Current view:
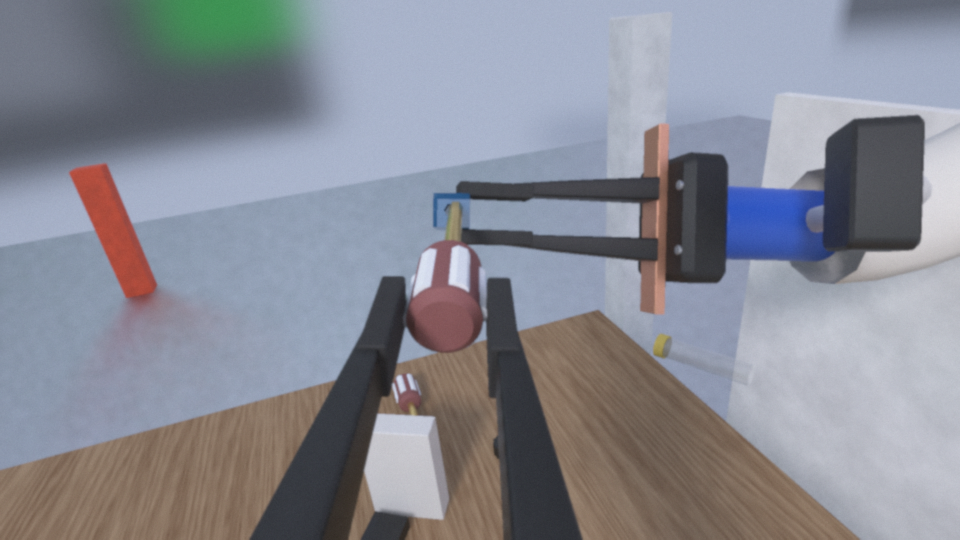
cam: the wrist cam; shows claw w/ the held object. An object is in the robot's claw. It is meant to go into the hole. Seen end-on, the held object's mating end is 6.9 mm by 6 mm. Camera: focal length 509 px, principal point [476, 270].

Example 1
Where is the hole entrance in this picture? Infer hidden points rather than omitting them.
[451, 210]

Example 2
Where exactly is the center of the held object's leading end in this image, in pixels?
[455, 206]

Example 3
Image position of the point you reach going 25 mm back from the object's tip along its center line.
[454, 225]

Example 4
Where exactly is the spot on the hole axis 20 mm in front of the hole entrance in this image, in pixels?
[448, 205]

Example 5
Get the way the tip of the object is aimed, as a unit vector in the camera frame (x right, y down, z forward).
[0.00, -0.44, 0.90]

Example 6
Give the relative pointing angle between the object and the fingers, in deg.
0

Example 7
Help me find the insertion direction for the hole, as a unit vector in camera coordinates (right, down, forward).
[0.00, -0.02, 1.00]

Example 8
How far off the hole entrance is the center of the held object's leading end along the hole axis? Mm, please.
Unclear from nearly end-on: roughly 0 to 7 mm. A side view would help.

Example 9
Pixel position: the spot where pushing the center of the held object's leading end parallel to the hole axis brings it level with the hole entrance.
[455, 207]

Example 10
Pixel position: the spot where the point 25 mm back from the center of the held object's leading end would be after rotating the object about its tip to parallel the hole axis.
[453, 200]

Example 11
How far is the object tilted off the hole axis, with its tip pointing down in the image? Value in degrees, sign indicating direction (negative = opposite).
-25

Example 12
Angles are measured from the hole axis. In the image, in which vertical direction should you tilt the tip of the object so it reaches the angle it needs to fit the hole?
Down

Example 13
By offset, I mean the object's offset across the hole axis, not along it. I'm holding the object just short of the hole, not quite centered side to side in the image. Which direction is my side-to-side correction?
Leftward.

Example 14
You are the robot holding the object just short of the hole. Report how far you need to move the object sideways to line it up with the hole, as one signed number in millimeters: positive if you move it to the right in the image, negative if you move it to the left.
-2.4 mm

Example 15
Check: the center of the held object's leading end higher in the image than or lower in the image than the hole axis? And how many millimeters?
1.5 mm higher

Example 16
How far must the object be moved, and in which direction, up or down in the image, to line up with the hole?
1.5 mm down

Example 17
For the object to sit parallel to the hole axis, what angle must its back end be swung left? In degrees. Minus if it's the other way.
0

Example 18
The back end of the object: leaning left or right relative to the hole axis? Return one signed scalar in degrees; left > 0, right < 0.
0

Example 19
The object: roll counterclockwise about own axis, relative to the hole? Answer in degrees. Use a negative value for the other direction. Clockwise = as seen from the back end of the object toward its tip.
0

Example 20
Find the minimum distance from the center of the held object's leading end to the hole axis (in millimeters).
2.8
